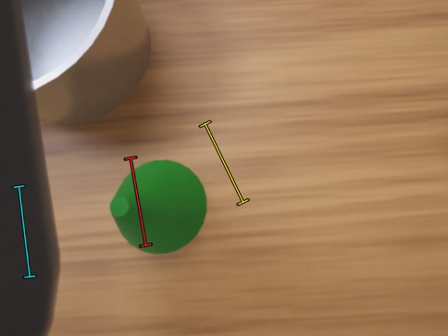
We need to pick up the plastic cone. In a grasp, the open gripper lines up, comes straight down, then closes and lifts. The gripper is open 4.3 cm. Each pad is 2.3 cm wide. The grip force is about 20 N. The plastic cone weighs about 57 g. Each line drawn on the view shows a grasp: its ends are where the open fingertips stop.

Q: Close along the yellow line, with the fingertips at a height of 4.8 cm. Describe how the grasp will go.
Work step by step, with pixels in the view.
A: Open fingertips: [205, 124] and [243, 202]
Way in: clear.
Between the pads: nothing. They close 2.8 cm to the side of it.
Answer: The fingers miss it, and close on air.
